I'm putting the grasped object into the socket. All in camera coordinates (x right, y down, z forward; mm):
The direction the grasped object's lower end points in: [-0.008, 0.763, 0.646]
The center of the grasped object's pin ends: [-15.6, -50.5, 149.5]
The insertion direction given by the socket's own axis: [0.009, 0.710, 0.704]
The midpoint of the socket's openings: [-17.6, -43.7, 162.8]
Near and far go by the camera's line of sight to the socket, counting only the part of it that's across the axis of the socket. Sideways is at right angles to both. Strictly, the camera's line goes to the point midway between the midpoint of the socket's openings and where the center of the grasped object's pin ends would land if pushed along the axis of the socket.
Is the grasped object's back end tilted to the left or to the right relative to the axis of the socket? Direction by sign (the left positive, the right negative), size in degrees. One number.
-1

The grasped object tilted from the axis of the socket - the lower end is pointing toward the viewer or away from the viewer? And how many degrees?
toward, 4 deg

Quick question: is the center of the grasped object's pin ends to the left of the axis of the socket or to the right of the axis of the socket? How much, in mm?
right, 2 mm

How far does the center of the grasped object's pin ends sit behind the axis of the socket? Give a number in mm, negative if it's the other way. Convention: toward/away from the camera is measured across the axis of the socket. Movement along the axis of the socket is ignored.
-5
